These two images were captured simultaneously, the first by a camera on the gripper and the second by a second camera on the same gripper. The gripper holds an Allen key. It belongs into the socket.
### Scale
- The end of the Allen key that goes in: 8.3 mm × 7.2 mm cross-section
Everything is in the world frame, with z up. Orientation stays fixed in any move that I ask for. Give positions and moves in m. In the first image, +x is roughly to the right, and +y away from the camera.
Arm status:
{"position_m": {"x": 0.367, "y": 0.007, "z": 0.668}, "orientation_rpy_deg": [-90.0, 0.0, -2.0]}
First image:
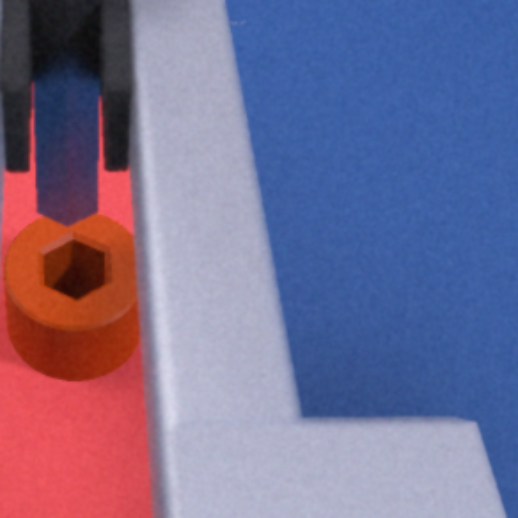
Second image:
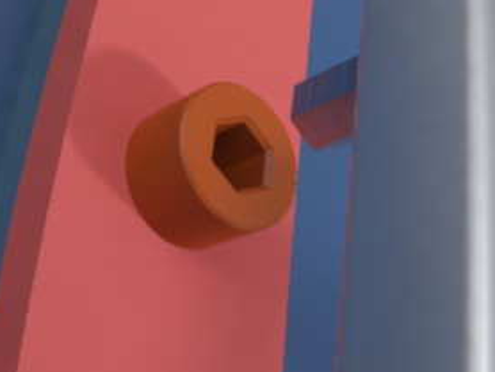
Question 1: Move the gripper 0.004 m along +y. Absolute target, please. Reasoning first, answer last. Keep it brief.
Now at {"x": 0.367, "y": 0.007, "z": 0.668}
Move by {"x": 0.000, "y": 0.004, "z": 0.000}
x: 0.367 + 0.000 = 0.367
y: 0.007 + 0.004 = 0.011
z: 0.668 + 0.000 = 0.668
=> {"x": 0.367, "y": 0.011, "z": 0.668}
